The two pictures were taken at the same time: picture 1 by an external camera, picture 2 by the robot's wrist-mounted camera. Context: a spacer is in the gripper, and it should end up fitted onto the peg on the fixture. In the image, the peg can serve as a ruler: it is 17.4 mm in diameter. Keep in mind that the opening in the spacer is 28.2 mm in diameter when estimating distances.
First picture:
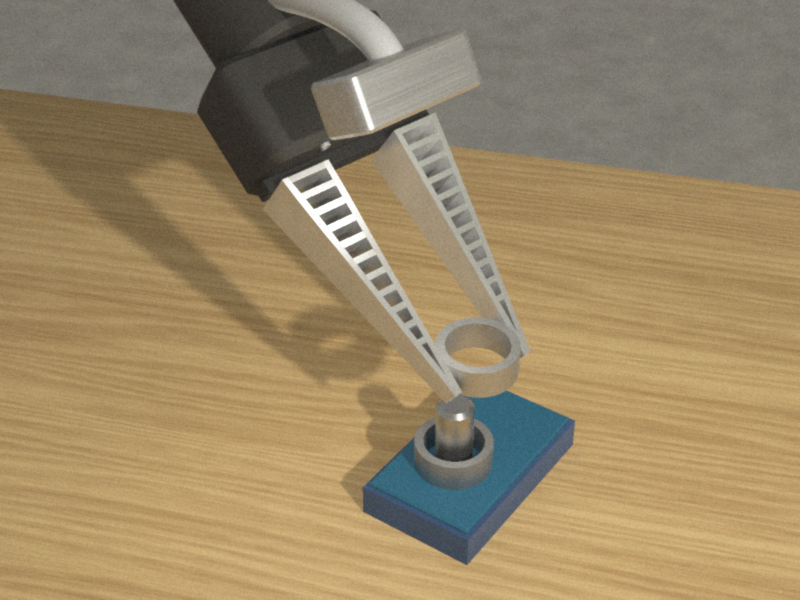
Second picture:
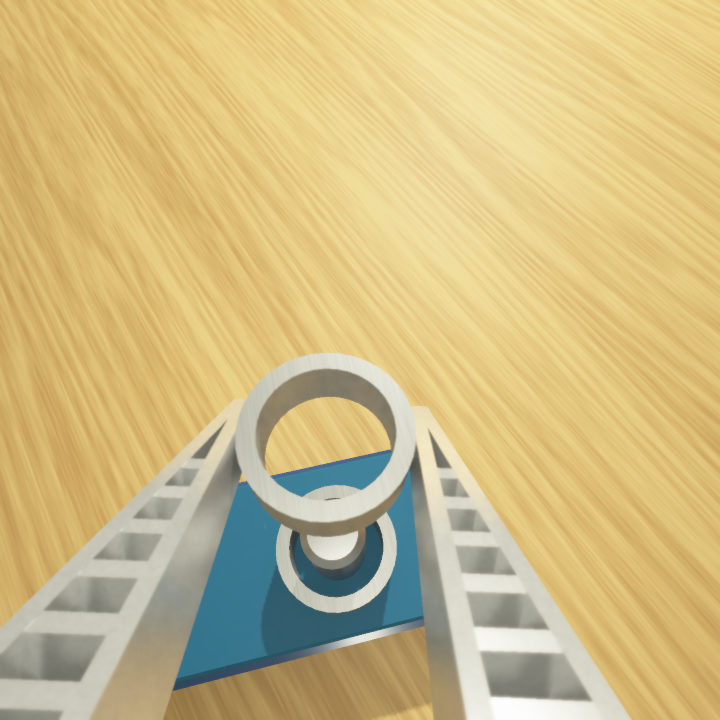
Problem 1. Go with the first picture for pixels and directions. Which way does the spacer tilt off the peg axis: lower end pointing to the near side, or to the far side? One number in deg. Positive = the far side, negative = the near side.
+3
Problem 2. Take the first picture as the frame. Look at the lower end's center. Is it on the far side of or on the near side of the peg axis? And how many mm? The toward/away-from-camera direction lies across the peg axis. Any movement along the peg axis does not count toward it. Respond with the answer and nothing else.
Near side, 8.8 mm
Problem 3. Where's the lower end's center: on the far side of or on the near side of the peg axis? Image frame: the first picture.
Near side
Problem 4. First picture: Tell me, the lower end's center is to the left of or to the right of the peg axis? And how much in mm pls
Right, 8.6 mm
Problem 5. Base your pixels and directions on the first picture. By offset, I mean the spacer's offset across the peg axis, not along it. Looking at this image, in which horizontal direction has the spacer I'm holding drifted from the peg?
To the right.
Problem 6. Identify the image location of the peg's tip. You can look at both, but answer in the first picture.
(455, 404)
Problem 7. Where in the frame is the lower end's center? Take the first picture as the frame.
(476, 369)
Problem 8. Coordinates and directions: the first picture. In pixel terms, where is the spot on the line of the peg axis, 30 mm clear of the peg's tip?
(457, 351)
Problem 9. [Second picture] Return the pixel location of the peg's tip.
(332, 532)
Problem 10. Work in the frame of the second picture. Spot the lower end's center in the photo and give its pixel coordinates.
(328, 453)
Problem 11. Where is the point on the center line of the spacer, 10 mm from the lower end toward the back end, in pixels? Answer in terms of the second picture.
(326, 436)
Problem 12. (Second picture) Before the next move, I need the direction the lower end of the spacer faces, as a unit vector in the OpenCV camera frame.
[-0.02, 0.51, 0.86]
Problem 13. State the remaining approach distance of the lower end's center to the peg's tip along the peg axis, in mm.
27.9 mm
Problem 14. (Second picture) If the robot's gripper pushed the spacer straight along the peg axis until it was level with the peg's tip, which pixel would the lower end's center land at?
(334, 485)
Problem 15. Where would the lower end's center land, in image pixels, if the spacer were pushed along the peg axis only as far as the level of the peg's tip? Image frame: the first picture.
(474, 418)
